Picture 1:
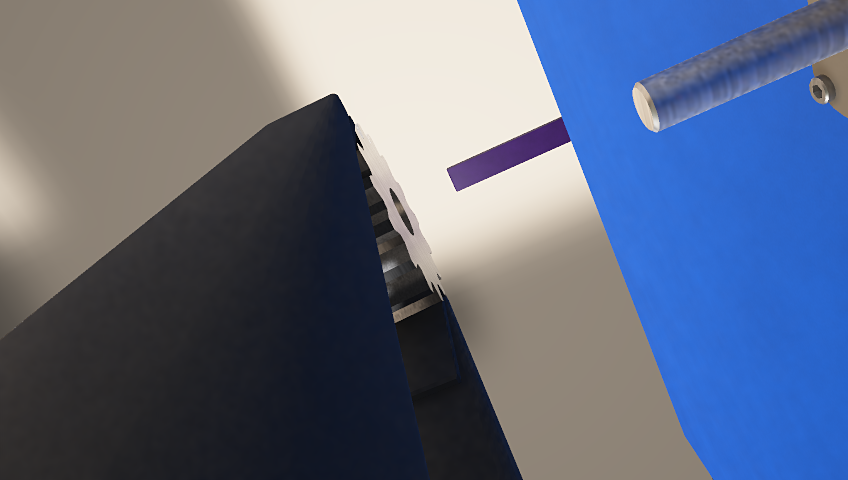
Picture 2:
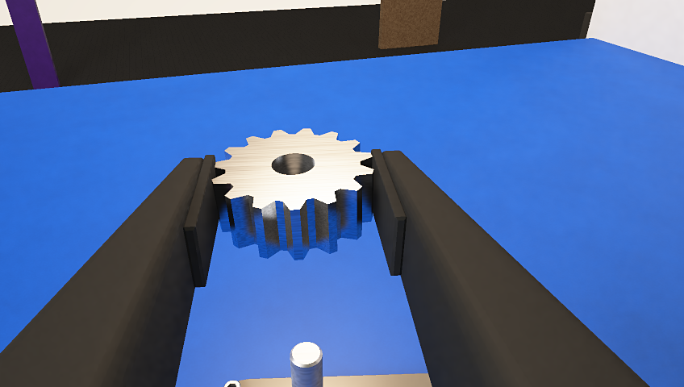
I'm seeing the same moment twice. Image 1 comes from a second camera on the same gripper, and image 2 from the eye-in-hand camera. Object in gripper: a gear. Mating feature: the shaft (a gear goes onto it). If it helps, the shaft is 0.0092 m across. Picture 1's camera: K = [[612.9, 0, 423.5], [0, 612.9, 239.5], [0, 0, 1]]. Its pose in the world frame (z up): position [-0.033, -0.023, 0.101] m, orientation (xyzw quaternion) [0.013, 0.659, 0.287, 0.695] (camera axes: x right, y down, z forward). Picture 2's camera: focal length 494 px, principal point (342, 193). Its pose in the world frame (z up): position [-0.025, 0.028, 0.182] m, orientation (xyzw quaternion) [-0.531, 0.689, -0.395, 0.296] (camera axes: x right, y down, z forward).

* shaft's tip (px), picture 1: (642, 109)
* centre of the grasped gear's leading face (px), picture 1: (401, 211)
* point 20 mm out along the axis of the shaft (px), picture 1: (533, 157)
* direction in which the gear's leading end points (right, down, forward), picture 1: [0.89, -0.44, -0.11]
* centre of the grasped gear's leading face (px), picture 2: (297, 210)
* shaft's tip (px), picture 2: (306, 352)
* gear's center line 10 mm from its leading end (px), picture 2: (294, 174)
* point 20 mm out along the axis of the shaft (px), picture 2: (304, 299)
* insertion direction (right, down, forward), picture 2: [-0.01, 0.86, 0.51]
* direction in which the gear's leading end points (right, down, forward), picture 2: [0.02, 0.84, 0.55]
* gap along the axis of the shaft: 45.6 mm
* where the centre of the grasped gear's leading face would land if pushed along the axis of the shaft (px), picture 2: (302, 343)
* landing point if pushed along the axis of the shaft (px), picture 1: (636, 107)

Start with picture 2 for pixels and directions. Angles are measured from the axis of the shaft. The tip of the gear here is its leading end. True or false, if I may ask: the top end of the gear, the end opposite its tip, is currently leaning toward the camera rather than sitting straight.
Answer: True

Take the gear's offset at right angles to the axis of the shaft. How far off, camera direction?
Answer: 3.3 mm too far from the camera.

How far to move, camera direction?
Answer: 3.3 mm toward the camera.

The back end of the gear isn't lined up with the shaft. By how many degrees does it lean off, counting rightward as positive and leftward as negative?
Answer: -1.7°

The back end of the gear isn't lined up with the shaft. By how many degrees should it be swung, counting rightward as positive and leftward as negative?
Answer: +1.7°

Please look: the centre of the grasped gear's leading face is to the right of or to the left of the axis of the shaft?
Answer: left

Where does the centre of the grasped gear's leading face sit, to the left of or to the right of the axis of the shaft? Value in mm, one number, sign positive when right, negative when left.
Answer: -0.9
